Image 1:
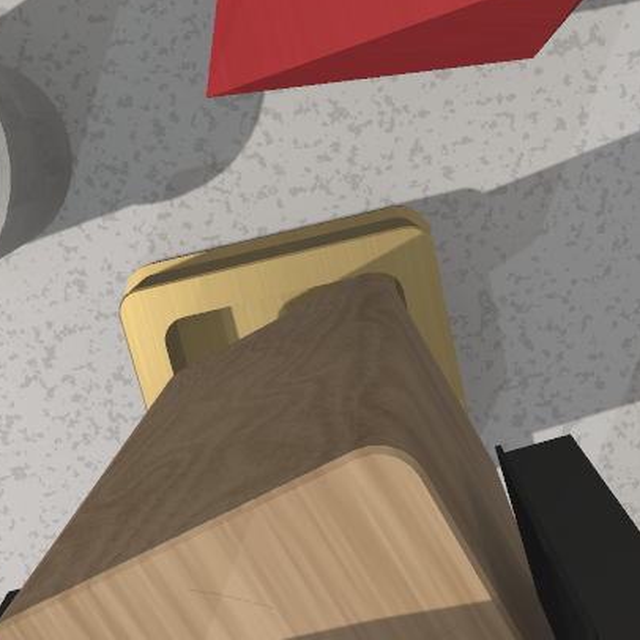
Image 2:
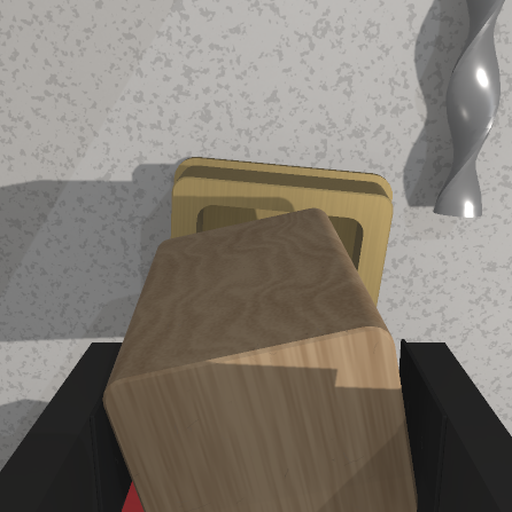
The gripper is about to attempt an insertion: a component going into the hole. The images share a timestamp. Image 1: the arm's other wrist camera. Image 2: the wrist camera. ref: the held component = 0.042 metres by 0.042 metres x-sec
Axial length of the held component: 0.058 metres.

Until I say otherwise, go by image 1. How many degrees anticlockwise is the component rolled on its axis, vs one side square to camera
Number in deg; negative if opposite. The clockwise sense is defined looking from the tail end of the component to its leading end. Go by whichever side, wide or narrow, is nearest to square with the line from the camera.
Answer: 35.0
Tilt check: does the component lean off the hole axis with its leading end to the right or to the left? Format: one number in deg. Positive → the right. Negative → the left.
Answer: 5.2
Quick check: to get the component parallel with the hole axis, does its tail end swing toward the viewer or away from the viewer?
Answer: Toward
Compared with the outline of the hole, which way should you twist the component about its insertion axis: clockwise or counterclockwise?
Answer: Twist it clockwise.
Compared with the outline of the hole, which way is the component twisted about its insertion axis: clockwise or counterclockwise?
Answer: It's twisted counterclockwise.
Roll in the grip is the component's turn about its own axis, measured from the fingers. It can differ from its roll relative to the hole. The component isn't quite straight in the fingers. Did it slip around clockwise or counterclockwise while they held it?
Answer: It slipped around counterclockwise, 11.9 degrees.
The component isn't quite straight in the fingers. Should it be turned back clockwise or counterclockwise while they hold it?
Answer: It should be turned back clockwise, 11.9 degrees.
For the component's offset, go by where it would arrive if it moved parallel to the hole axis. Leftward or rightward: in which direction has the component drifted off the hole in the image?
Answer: Rightward
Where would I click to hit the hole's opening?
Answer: (306,409)
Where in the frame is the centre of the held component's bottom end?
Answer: (329,432)
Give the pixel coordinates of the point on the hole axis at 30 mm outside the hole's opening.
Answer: (308,493)
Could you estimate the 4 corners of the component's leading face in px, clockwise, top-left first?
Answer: (161,383), (379,266), (501,481), (286,579)
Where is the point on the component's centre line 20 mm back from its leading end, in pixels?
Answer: (323,497)
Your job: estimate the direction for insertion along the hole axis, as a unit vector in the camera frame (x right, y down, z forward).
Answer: [0.01, -0.18, 0.98]
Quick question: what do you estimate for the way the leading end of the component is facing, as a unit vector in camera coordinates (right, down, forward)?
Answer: [0.10, -0.21, 0.97]
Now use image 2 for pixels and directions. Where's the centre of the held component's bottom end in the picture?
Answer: (258,300)
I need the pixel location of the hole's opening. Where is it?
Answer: (273,287)
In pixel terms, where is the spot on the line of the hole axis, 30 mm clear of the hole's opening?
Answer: (270,346)
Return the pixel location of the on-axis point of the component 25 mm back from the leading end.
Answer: (262,354)
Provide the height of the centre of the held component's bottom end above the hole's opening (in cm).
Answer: 1.02 cm
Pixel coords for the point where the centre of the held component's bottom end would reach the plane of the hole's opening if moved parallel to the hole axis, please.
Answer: (260,283)
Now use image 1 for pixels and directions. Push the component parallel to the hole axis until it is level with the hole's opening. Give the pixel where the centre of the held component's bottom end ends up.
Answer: (327,408)
